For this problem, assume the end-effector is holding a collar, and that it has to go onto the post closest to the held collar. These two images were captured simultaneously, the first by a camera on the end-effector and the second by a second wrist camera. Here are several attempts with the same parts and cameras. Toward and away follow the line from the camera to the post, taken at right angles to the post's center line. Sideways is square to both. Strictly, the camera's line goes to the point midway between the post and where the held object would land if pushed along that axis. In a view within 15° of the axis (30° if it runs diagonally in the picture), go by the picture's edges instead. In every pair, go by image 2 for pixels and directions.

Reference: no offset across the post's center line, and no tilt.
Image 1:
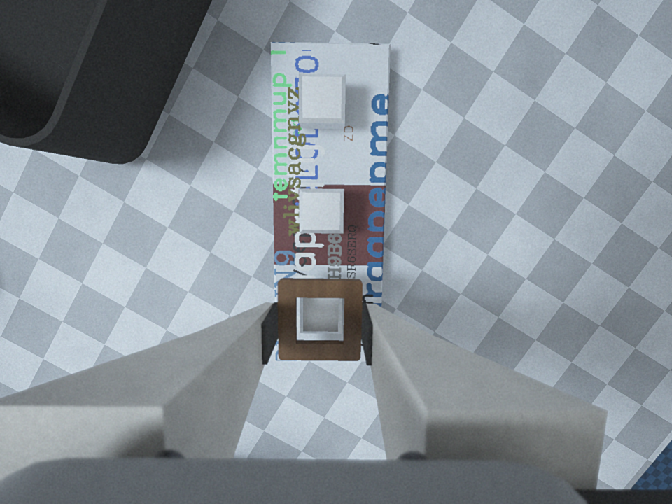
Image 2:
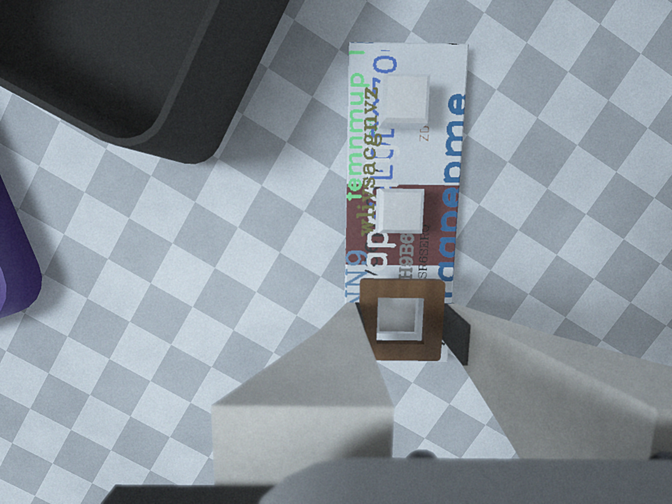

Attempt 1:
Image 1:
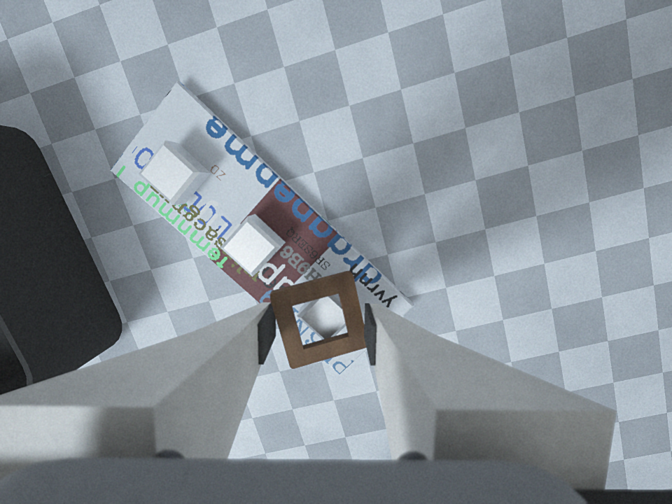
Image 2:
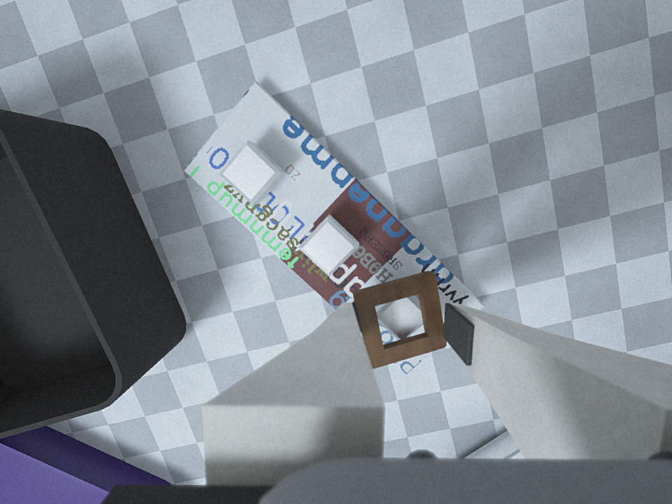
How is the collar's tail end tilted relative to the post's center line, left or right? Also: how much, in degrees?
11 degrees right
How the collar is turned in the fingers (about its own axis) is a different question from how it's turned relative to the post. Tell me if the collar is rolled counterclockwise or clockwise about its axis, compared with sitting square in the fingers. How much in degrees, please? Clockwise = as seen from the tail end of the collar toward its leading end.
13 degrees counterclockwise
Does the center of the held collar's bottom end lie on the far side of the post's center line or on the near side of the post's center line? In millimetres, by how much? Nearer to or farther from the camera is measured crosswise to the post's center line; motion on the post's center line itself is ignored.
2.5 mm to the near side

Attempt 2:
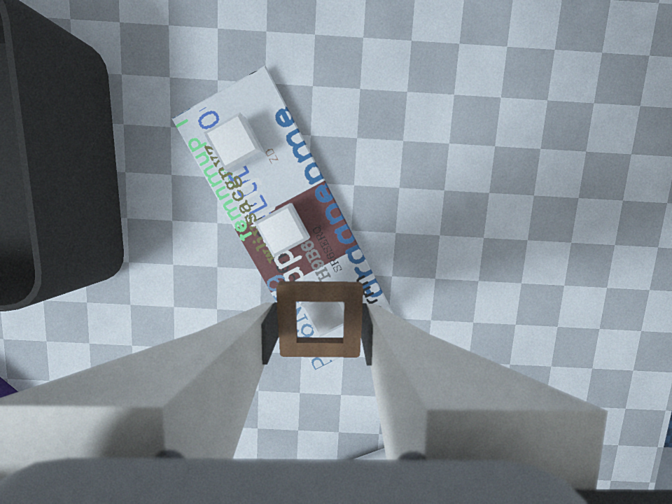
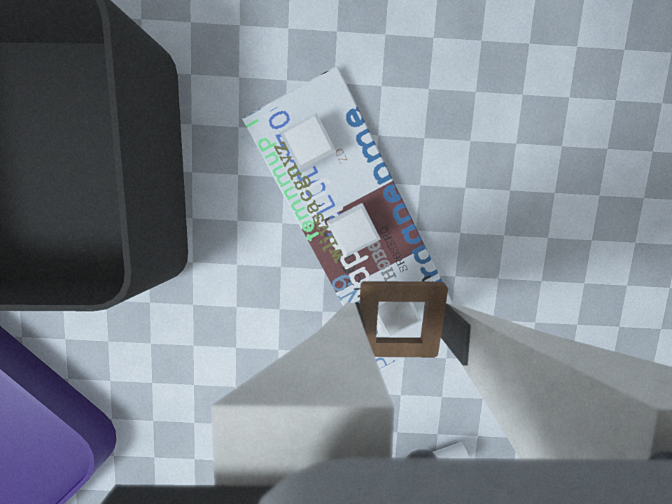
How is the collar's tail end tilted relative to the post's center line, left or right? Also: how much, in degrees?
6 degrees left
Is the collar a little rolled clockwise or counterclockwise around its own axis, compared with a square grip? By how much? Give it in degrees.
0 degrees
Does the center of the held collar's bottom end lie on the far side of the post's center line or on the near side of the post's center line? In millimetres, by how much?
5.2 mm to the near side

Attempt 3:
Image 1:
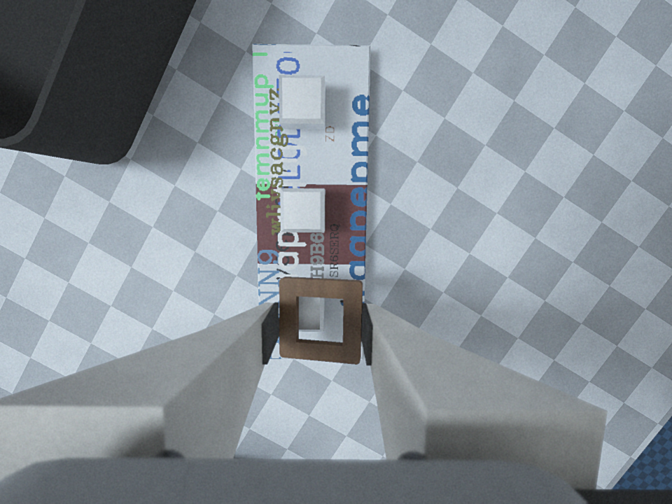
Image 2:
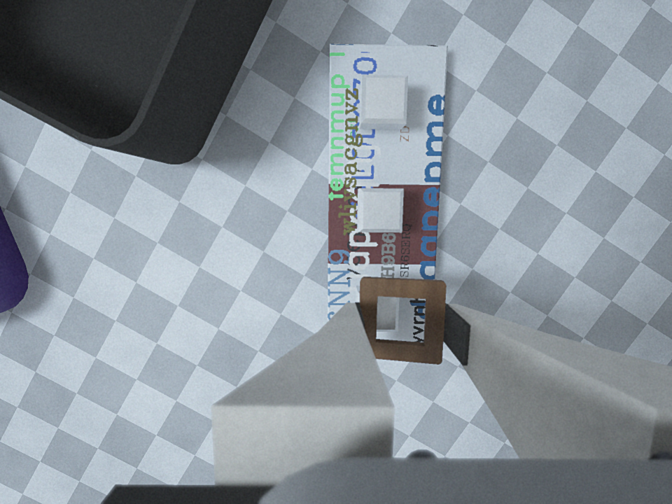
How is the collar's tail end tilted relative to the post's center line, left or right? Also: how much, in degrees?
8 degrees left
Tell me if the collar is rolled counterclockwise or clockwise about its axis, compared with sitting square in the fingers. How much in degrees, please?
0 degrees
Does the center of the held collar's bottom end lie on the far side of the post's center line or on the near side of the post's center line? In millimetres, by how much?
4.3 mm to the far side

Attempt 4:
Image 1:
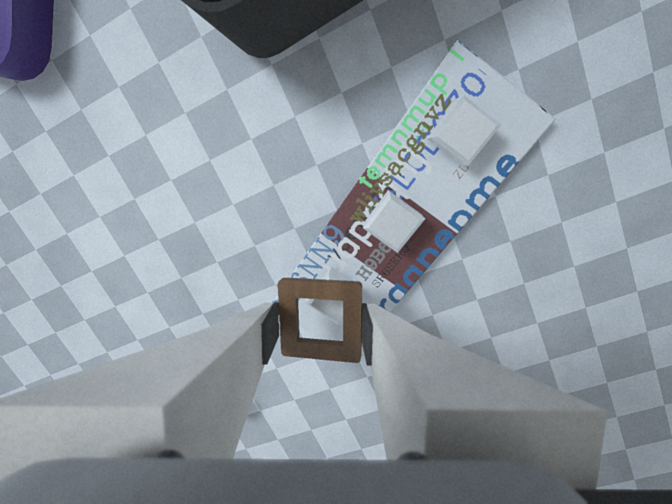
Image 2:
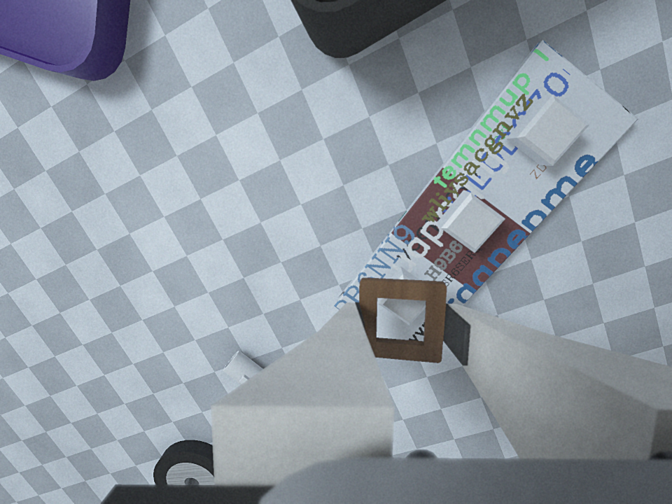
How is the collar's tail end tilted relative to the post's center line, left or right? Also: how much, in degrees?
4 degrees left
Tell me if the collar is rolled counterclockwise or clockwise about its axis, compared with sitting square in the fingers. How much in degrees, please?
1 degree counterclockwise
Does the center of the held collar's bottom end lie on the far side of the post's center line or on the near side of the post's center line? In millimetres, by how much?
0.5 mm to the far side
